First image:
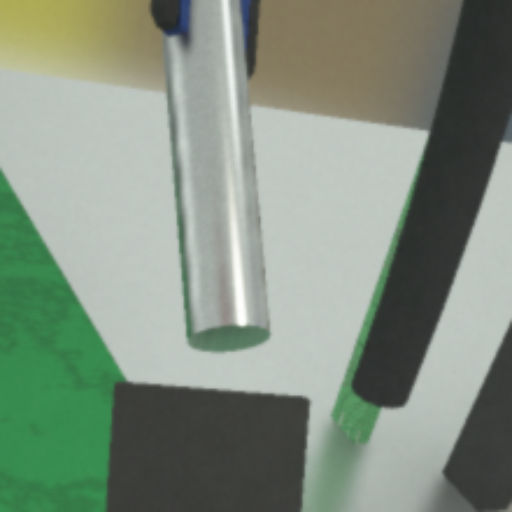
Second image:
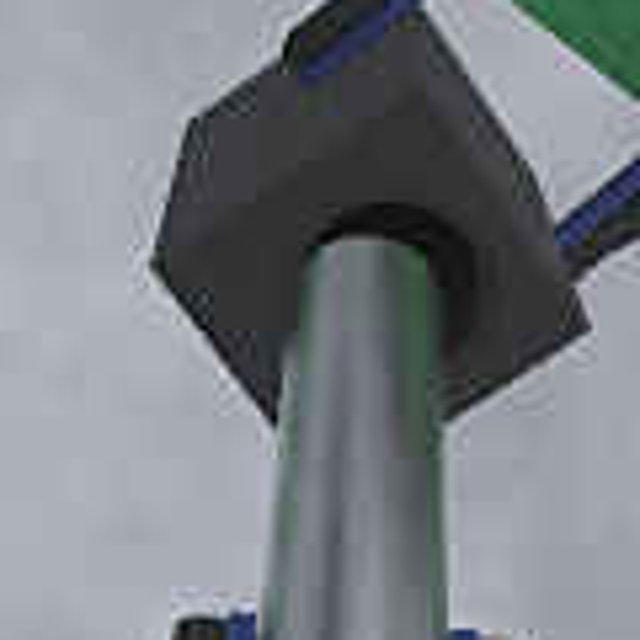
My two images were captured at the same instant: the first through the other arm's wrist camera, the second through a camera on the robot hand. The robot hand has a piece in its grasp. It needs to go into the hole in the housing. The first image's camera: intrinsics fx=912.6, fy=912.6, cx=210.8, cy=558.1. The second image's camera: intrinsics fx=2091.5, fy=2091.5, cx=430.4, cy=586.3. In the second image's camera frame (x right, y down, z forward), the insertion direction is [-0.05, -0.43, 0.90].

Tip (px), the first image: (228, 339)
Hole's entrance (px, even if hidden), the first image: (203, 398)
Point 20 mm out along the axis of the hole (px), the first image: (211, 284)
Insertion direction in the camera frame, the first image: [-0.07, 1.00, 0.06]
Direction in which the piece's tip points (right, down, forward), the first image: [0.08, 0.99, -0.08]
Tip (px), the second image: (367, 304)
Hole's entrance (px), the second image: (391, 297)
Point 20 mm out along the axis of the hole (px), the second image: (397, 361)
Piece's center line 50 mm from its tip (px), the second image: (354, 617)
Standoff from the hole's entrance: 10.8 mm
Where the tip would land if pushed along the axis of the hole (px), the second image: (365, 271)
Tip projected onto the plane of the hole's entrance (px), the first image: (224, 400)
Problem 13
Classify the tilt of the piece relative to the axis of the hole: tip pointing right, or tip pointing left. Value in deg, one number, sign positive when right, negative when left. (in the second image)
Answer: 3
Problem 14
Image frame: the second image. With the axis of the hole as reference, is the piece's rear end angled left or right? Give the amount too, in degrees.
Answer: Left, 3°
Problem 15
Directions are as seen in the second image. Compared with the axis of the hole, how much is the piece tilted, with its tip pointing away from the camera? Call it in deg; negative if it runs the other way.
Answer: -12
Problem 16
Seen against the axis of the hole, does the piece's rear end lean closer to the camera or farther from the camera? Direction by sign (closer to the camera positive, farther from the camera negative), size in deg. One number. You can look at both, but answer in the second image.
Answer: -12
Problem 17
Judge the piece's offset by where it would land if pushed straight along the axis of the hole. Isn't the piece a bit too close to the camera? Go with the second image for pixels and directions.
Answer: Yes
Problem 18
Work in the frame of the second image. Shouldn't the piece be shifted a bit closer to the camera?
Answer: No
